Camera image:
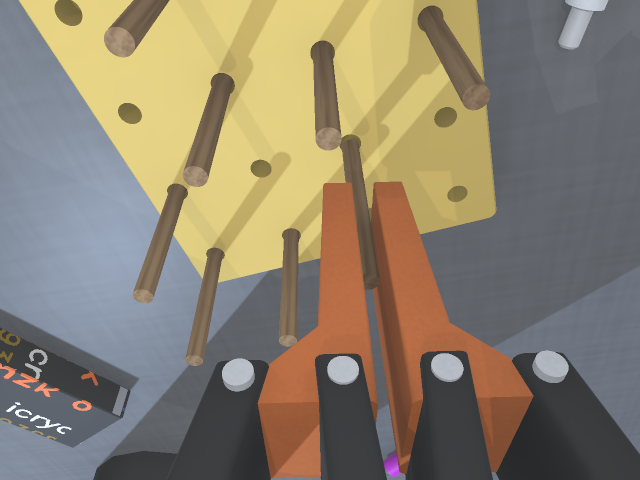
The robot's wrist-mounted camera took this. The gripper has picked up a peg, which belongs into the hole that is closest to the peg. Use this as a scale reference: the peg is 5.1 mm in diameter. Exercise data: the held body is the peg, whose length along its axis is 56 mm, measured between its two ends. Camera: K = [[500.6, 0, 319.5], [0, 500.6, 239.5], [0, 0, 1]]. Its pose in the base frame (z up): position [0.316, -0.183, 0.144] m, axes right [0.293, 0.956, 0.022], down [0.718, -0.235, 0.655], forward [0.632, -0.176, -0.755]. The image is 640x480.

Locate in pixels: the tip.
(350,147)
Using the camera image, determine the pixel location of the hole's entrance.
(350,143)
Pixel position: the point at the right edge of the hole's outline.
(361,142)
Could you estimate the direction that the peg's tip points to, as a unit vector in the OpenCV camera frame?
[-0.02, -0.66, 0.75]
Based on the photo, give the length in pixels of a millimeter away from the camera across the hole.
3.0
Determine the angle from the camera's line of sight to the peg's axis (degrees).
31 deg
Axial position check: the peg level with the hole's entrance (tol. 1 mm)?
yes
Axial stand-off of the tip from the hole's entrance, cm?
0.0 cm
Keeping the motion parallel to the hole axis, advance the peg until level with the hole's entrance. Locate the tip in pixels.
(350,146)
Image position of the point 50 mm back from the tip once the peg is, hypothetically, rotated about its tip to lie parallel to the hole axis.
(365,263)
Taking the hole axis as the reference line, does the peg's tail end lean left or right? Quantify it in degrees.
0 deg
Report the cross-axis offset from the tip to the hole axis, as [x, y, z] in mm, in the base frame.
[-0.9, 0.2, 0.0]
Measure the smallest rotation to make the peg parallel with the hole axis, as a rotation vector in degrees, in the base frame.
[0, 0, 0]
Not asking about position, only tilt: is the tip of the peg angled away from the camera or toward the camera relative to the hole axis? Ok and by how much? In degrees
0 deg
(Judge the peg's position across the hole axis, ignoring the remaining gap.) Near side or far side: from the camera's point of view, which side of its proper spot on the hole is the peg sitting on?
Far side
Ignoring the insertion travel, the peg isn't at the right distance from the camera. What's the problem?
It's too far from the camera.
